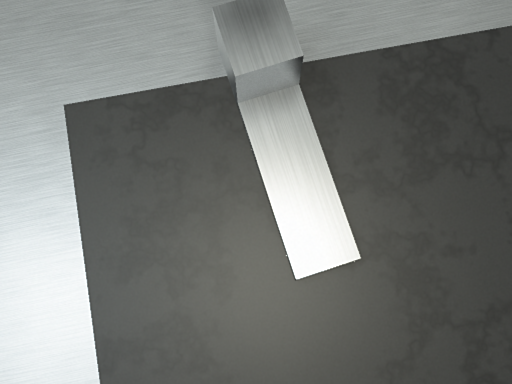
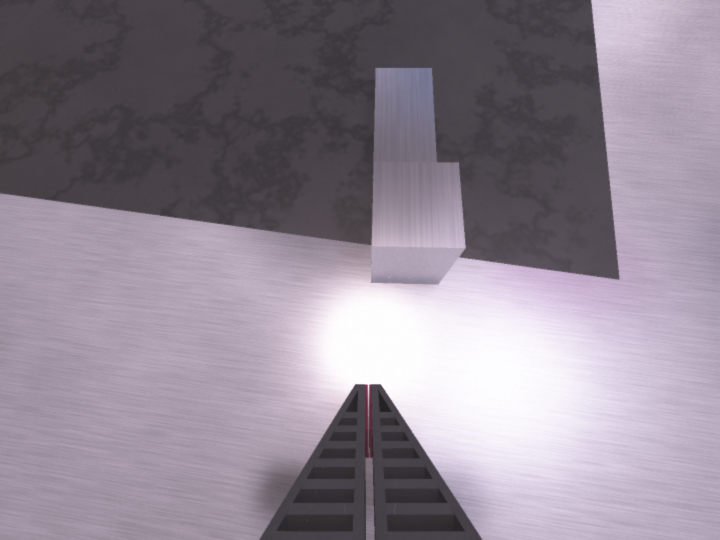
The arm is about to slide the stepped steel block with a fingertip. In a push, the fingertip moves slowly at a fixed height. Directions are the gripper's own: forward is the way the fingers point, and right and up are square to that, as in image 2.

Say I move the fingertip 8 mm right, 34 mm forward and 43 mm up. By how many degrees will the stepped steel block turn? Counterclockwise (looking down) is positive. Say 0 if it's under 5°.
0

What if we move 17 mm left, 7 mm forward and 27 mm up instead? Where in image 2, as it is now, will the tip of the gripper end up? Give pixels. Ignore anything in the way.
[323, 327]
